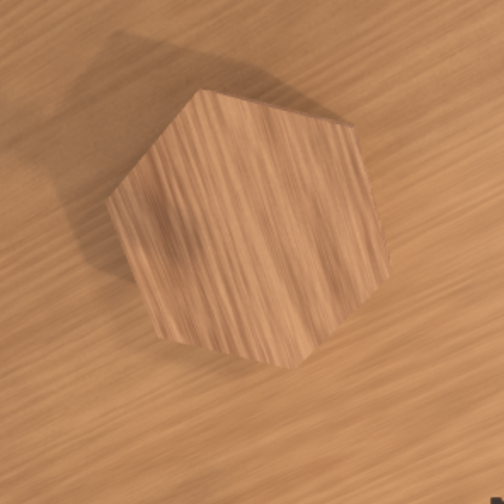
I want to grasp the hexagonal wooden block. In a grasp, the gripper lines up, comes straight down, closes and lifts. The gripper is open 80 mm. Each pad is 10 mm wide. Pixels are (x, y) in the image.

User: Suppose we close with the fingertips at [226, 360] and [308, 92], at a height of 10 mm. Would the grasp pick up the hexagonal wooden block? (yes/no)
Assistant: yes
